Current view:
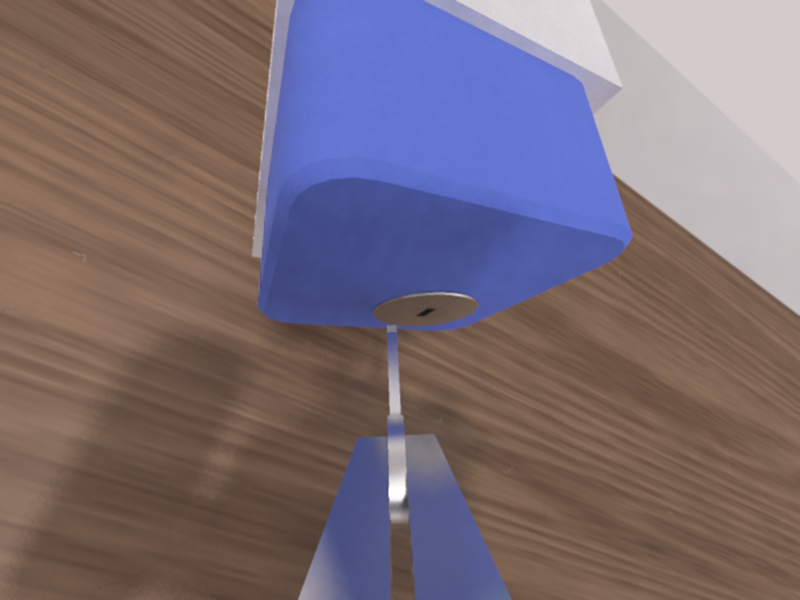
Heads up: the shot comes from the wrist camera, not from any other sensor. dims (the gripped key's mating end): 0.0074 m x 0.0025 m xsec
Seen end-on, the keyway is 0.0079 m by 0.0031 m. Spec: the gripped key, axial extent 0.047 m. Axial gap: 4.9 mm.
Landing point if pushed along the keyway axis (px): [390, 309]
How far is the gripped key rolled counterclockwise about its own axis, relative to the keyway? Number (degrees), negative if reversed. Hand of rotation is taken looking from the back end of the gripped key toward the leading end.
24
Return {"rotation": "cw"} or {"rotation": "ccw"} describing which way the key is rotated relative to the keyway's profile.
{"rotation": "ccw"}
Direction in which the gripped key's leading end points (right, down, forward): [-0.05, -0.90, 0.44]
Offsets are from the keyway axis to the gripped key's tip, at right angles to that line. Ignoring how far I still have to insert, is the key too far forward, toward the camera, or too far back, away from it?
It's too far forward.
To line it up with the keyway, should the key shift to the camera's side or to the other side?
the other side
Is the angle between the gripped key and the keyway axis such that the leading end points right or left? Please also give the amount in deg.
0°
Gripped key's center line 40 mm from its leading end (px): [398, 490]
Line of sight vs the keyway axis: 73°
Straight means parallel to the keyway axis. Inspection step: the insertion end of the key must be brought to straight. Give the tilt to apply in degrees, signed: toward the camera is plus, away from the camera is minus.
7°
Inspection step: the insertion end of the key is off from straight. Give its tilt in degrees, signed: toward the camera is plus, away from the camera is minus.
-7°
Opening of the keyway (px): [425, 312]
